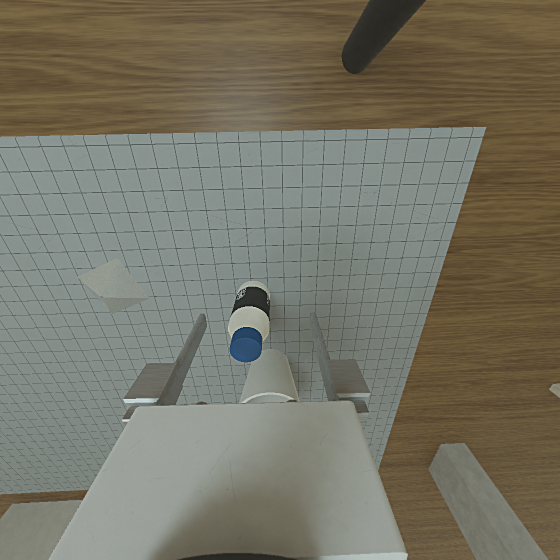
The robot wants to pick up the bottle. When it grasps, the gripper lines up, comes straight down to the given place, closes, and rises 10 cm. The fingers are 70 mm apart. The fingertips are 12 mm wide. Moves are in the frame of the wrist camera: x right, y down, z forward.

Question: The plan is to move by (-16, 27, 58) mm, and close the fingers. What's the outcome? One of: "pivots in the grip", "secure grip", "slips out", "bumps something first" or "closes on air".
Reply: secure grip
